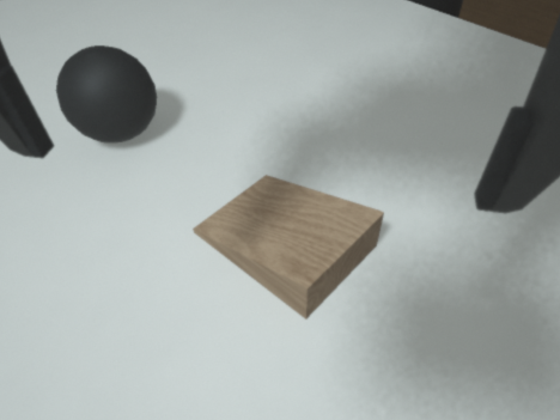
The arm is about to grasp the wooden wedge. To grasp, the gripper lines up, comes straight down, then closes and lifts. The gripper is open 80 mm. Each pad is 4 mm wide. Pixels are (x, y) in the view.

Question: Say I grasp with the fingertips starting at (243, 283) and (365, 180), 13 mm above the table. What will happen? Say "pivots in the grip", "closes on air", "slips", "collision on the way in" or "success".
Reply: success
